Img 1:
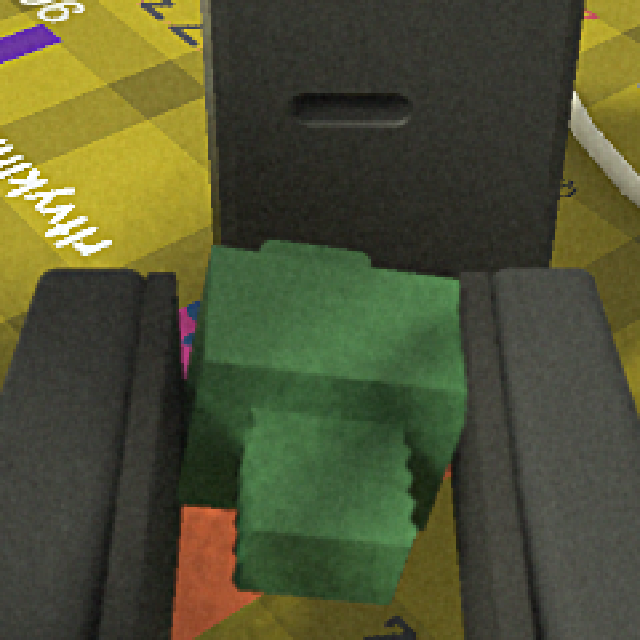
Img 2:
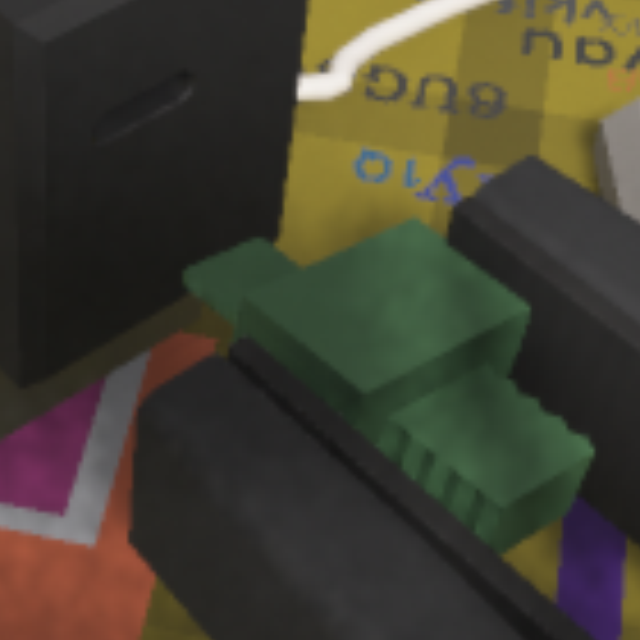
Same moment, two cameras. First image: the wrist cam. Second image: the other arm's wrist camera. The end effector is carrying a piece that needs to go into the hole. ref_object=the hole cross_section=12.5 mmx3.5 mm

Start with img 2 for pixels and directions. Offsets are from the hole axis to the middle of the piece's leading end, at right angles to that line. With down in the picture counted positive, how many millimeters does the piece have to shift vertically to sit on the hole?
-6.4 mm

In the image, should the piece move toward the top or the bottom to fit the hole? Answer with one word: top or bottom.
top

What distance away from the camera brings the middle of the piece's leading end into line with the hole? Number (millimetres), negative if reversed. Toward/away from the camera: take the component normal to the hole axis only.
-2.8

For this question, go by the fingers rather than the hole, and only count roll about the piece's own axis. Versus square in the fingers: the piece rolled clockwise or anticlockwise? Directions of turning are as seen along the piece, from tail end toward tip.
clockwise

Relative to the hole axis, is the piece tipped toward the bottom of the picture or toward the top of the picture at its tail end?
up

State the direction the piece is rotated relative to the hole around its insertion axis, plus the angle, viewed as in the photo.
clockwise, 11°

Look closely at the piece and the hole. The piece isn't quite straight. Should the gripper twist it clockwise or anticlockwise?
anticlockwise
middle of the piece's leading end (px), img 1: [315, 253]
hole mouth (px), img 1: [350, 109]
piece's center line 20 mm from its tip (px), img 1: [319, 398]
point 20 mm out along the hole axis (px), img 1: [353, 233]
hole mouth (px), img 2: [144, 107]
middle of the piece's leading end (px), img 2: [222, 259]
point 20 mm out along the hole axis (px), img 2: [285, 222]
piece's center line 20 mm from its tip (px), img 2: [375, 381]
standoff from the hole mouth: 15.9 mm
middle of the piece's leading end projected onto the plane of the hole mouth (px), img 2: [114, 168]
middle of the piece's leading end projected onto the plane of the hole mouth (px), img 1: [316, 155]
